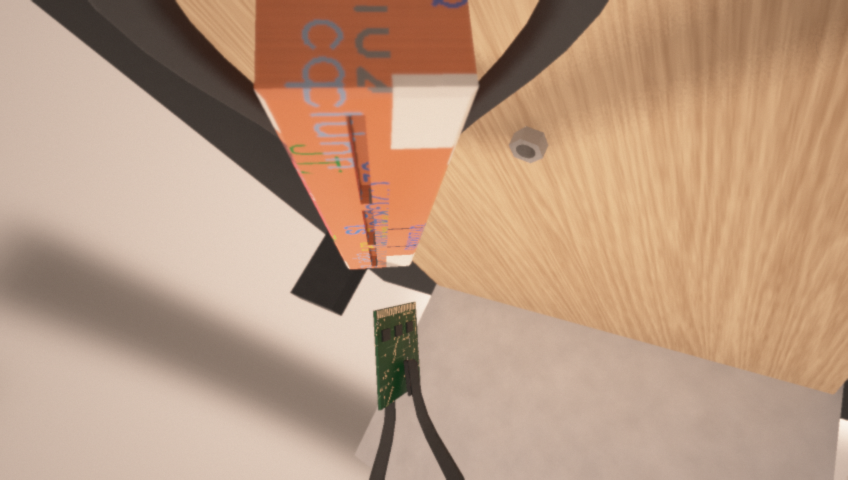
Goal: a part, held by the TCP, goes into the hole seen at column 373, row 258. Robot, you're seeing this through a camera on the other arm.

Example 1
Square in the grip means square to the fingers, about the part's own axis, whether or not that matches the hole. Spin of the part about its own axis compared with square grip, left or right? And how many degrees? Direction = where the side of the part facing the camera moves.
left, 25°
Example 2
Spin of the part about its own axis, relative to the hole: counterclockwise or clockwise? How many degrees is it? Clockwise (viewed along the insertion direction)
counterclockwise, 29°
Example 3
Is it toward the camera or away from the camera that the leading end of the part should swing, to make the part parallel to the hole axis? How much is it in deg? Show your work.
If it were straight, the part would be seen about 86° from end-on
It's seen about 94° from end-on
Its tail end leans 94 - 86 = 8° away from the camera, so its leading end points toward the camera
Answer: away, 8°
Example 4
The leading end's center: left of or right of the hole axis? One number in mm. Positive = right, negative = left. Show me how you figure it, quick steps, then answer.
Leading end at (396, 305), hole at (373, 258)
Gap along the axis ≈ 23.3 mm
Pushed straight in, it lands at (393, 262)
Its miss has a component of 19.9 px right
Scale that way ≈ 1.92 px/mm
Offset = 19.9 / 1.92 = 10.4 mm
Answer: 10.4
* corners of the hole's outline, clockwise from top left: (368, 248), (376, 247), (377, 266), (371, 266)
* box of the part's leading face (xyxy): [373, 301, 415, 310]
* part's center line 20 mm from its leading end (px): (398, 343)
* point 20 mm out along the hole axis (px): (375, 298)
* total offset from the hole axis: 19.6 mm
